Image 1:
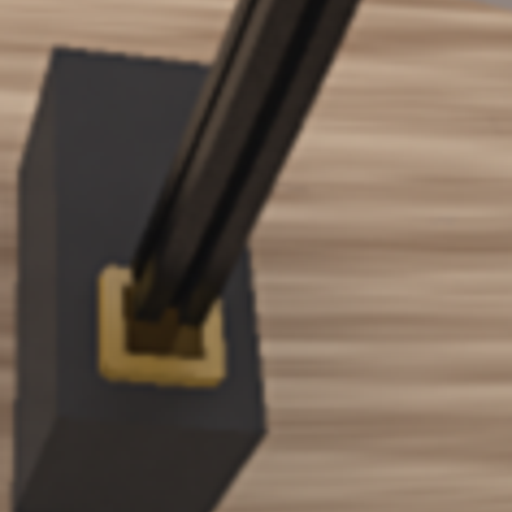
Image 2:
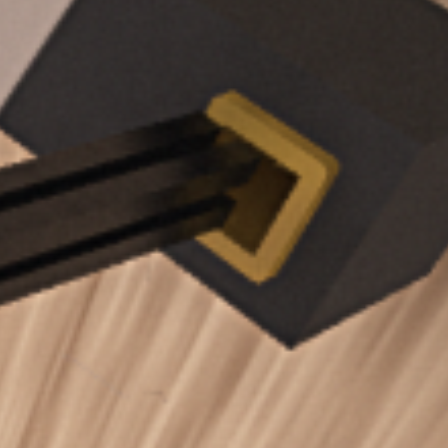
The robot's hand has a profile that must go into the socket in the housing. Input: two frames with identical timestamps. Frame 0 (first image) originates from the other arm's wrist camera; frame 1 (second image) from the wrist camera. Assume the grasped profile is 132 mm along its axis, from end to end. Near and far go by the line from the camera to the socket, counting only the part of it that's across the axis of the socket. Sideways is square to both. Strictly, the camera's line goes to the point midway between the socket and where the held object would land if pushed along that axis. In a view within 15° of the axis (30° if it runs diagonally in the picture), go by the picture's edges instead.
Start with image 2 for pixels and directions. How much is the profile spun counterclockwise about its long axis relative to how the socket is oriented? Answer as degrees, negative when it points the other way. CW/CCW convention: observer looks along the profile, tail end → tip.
0
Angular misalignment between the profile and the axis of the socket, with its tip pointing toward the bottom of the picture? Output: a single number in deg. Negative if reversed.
3
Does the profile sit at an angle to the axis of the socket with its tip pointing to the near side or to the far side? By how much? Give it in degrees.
Near side, 1°
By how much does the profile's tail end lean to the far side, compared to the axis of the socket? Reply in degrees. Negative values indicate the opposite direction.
1
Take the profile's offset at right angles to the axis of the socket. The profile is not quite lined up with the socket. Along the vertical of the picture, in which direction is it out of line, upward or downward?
Upward
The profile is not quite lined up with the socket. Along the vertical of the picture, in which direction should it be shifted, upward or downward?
Downward
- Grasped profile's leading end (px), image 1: (166, 295)
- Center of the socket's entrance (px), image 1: (163, 322)
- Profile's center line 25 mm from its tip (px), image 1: (220, 177)
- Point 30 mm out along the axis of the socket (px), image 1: (225, 188)
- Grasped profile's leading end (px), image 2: (211, 169)
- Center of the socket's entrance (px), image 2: (238, 190)
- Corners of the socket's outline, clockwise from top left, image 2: (223, 123), (301, 176), (253, 257), (181, 204)
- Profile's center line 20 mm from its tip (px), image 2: (99, 205)
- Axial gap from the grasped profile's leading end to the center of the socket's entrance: 0.5 mm
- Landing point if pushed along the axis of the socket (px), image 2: (214, 168)
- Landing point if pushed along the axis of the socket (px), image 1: (165, 297)
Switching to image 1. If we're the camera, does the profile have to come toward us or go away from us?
toward us
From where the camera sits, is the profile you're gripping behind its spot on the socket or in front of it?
Behind
